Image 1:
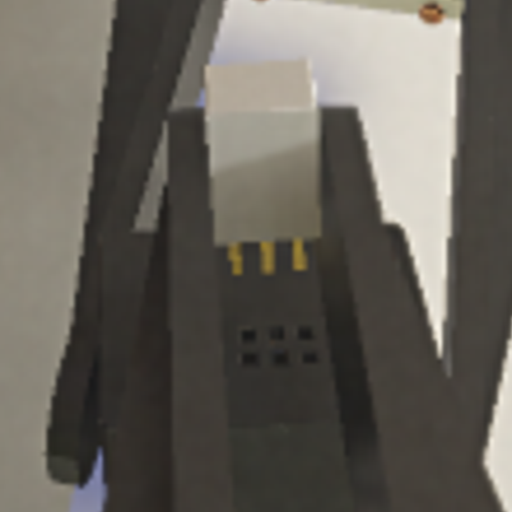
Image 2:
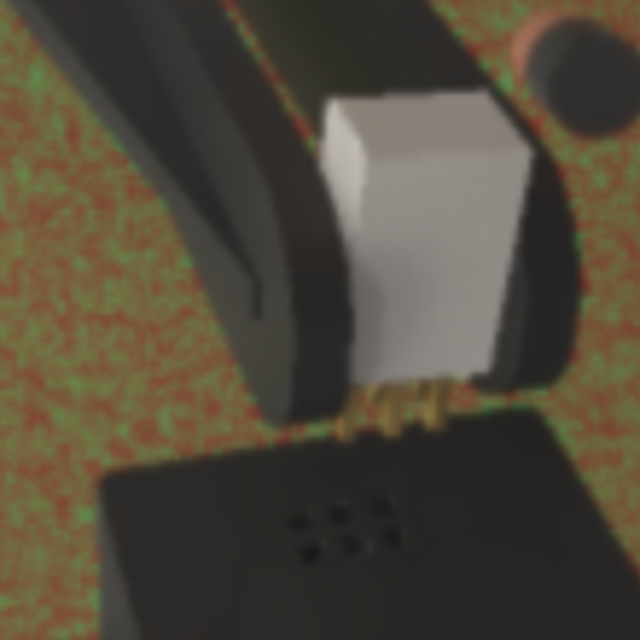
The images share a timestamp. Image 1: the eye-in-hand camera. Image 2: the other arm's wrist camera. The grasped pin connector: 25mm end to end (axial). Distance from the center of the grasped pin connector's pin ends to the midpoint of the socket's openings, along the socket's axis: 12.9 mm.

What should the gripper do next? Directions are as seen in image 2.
Tilt the grasped pin connector's back end 4° toward the viewer, pivoting on its tip. Move the grasped pin connector 2 mm to the left. Then guide it straight in.
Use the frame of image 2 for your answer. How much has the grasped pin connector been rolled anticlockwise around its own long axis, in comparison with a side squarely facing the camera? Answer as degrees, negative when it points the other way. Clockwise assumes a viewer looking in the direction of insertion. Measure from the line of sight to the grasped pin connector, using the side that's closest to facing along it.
24
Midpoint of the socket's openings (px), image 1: [277, 345]
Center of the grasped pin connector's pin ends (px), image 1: [266, 256]
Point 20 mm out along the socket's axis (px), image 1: [280, 214]
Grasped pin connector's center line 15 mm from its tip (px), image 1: [261, 157]
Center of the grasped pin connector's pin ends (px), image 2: [383, 415]
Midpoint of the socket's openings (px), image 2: [348, 528]
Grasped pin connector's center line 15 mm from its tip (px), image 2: [409, 249]
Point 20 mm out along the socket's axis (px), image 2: [370, 338]
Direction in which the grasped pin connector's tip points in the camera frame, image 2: [-0.07, 0.83, 0.55]
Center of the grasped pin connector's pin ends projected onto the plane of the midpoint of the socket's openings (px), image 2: [368, 534]
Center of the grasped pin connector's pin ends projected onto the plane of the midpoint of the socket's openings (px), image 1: [265, 339]
